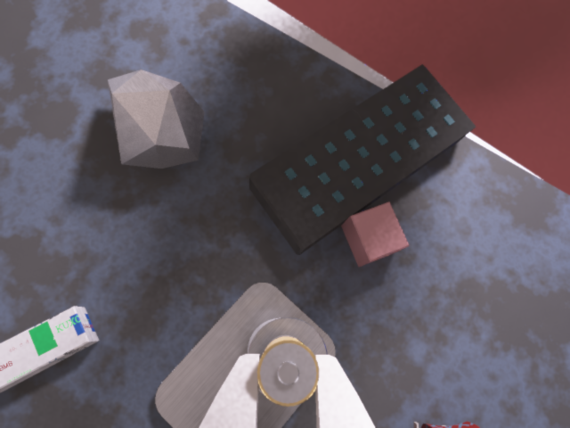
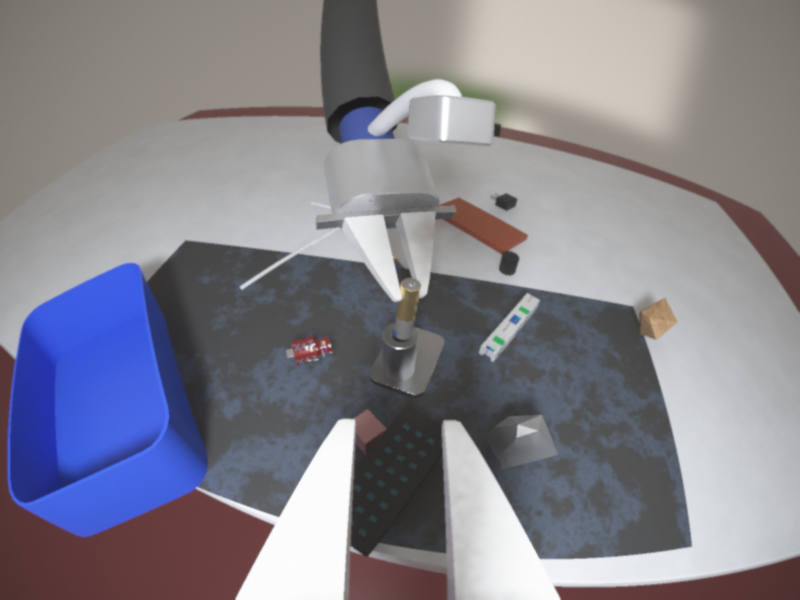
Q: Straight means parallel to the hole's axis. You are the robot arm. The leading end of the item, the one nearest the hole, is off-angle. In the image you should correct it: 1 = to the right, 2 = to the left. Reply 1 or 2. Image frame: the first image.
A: 2
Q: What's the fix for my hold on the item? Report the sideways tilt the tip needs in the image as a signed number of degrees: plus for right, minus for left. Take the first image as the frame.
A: -4°
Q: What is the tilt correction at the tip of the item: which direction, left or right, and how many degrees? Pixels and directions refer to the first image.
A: Left, 4°
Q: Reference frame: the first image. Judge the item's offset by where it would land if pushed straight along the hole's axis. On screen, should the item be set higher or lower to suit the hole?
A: lower
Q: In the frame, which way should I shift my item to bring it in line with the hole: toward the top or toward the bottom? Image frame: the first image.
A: bottom
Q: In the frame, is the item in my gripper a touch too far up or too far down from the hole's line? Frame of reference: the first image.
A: up
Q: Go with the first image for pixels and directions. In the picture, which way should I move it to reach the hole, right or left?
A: right
